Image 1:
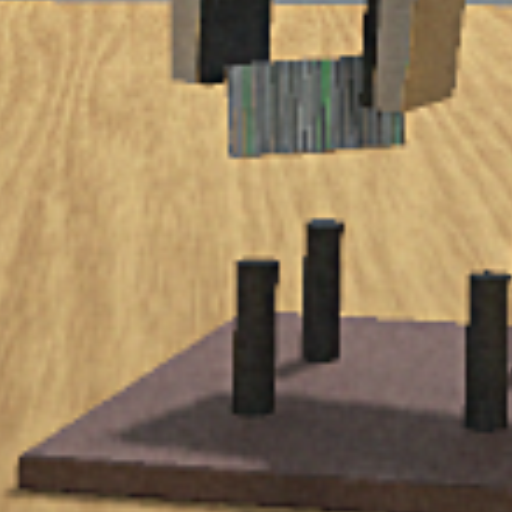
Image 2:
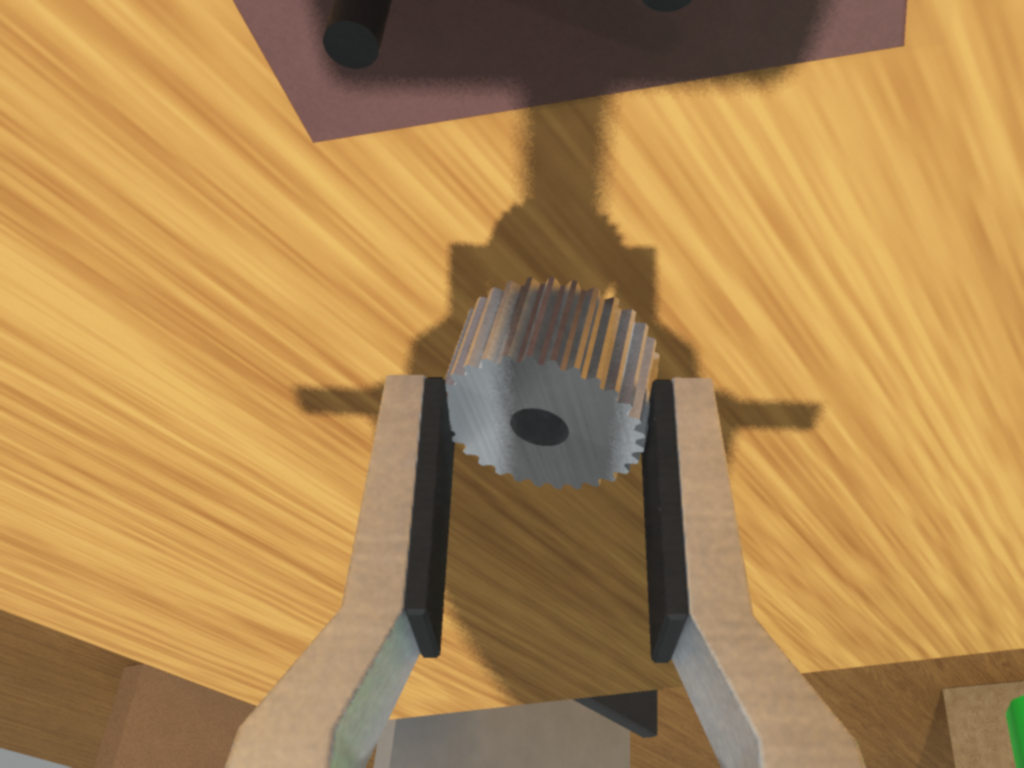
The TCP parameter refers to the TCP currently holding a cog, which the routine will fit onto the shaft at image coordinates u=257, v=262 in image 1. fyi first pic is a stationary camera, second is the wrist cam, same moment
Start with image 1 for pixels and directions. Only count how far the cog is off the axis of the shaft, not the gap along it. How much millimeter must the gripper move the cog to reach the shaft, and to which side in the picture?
9 mm to the left
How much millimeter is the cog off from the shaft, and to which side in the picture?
9 mm to the right
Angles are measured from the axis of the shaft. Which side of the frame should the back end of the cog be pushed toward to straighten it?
Right
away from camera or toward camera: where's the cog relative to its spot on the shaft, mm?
toward camera, 39 mm
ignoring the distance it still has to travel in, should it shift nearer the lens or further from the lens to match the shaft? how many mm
further from the lens, 39 mm
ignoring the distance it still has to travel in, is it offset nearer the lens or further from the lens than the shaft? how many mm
nearer the lens, 39 mm
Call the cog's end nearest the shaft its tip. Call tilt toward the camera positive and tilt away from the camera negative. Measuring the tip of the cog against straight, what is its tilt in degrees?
+9°
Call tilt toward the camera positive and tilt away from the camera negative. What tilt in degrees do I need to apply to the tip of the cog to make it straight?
-9°
